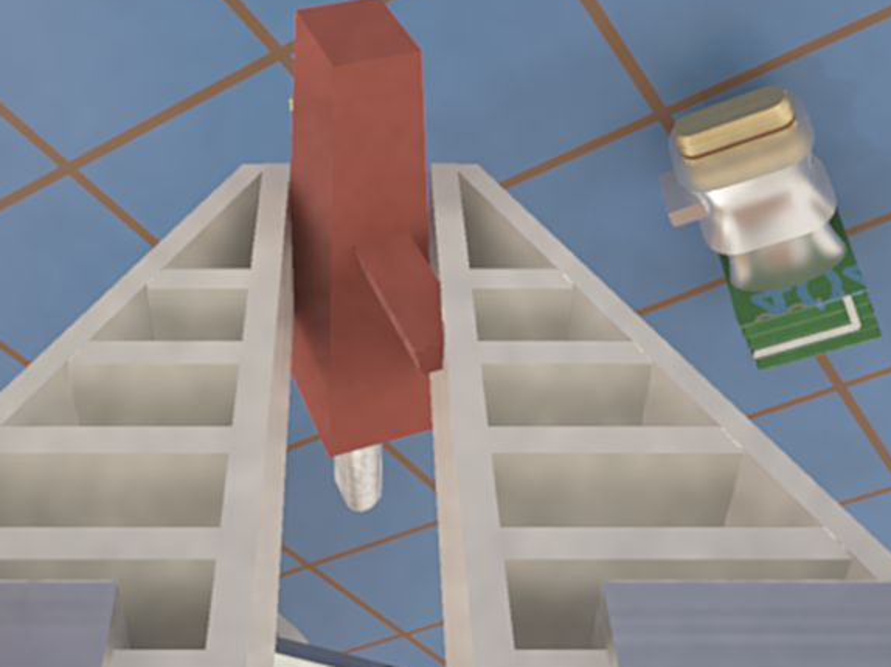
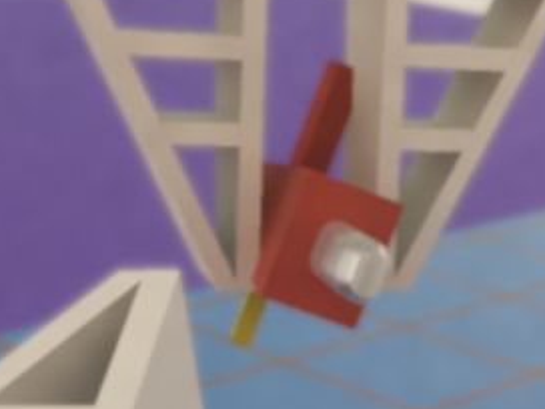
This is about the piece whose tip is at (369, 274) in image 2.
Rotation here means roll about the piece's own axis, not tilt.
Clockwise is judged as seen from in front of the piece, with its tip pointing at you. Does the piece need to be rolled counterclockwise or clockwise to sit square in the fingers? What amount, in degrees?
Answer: Counterclockwise, 20°
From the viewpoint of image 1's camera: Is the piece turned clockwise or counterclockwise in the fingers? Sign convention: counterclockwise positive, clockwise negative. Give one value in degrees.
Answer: 20
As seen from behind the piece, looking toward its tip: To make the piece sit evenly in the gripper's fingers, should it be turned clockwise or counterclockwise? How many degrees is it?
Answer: Clockwise, 20°
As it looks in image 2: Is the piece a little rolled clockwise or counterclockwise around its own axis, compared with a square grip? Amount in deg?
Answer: Clockwise, 20°
